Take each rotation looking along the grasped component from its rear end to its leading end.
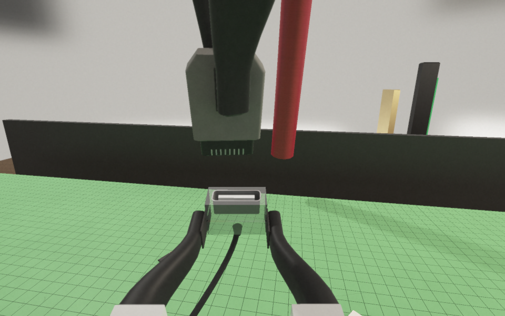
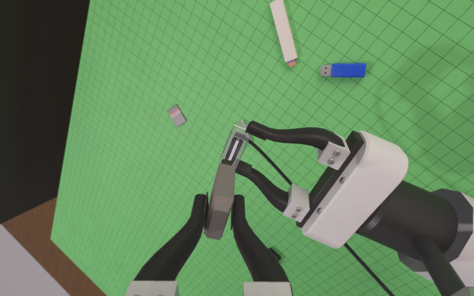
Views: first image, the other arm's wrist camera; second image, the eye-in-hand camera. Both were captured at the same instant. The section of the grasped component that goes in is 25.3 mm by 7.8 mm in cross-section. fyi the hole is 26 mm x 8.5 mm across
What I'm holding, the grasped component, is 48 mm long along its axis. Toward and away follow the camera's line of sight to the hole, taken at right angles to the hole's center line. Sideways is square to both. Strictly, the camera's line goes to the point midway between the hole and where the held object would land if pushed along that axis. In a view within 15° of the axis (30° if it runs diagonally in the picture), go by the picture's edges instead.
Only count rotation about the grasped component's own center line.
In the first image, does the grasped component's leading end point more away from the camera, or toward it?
Away

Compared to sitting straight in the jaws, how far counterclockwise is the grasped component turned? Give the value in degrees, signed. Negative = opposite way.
-13

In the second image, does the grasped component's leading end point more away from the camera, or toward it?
Away
